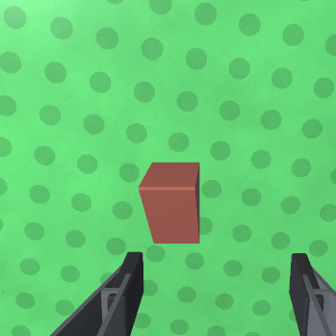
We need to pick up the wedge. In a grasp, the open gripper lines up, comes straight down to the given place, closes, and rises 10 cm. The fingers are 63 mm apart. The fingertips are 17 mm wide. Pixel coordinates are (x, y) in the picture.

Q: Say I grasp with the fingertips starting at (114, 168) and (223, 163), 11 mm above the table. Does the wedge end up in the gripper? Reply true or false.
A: true
